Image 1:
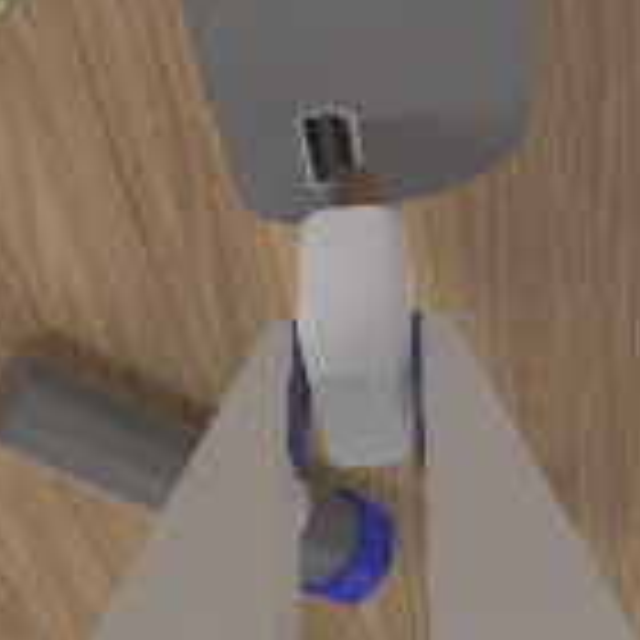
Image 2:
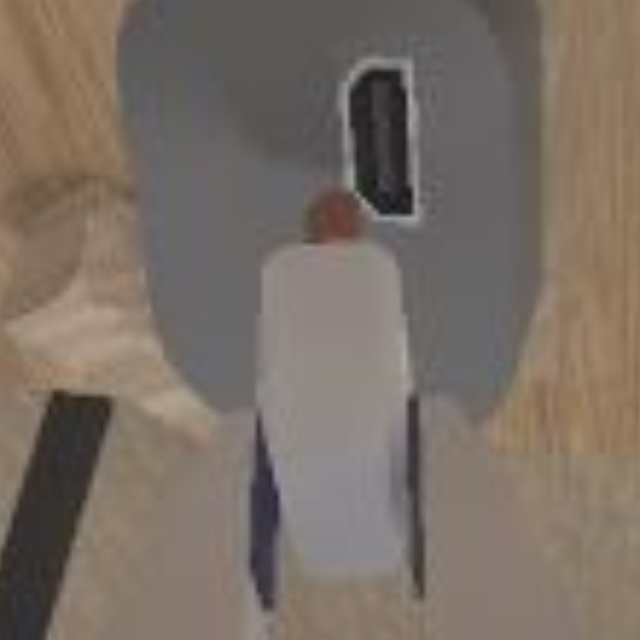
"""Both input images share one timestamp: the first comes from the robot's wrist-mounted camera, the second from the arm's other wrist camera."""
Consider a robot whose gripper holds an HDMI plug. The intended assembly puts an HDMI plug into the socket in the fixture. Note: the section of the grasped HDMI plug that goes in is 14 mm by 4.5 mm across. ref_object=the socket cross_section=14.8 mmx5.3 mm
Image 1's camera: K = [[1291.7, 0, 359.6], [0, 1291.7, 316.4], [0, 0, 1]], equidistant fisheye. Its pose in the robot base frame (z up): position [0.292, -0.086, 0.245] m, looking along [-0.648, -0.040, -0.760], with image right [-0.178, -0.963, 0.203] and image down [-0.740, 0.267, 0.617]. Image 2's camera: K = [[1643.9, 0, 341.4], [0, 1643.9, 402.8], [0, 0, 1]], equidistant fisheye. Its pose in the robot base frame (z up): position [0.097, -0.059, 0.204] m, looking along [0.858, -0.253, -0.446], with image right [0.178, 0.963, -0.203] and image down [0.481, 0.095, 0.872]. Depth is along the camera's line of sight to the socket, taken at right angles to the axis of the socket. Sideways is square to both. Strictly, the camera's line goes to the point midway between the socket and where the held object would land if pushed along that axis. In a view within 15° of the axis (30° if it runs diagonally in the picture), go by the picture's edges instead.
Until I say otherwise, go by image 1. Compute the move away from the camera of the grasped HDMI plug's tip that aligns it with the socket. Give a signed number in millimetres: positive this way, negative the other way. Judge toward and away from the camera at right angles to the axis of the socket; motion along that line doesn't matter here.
4.3
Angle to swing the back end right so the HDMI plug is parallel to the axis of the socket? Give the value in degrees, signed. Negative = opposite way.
12
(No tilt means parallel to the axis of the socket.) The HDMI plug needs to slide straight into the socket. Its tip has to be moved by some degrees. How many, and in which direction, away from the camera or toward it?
17 degrees, toward the camera.
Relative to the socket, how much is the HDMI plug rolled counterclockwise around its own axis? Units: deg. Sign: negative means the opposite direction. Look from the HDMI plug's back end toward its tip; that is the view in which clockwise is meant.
1
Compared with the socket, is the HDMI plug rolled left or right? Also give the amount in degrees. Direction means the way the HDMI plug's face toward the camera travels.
left, 1 degree
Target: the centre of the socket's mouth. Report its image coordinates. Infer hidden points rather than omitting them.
(330, 147)
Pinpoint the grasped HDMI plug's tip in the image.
(361, 208)
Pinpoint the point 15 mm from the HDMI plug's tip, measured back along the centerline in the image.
(361, 315)
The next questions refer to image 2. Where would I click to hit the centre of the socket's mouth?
(380, 142)
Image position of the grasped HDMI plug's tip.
(340, 247)
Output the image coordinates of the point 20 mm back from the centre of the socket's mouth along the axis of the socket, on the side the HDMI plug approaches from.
(319, 255)
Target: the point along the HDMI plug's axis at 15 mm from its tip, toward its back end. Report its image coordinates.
(340, 383)
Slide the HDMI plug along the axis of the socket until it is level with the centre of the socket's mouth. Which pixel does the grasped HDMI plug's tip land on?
(372, 185)
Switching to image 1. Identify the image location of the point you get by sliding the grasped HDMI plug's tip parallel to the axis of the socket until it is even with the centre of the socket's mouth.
(335, 125)
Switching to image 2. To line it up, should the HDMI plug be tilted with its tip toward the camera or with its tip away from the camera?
Tilt it 8° with its tip away from the camera.
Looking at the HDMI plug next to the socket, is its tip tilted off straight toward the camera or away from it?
Its tip is tilted off toward the camera.
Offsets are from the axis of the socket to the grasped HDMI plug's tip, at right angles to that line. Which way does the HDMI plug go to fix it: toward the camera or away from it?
Toward the camera, 4.4 mm.
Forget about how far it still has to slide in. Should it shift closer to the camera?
Yes
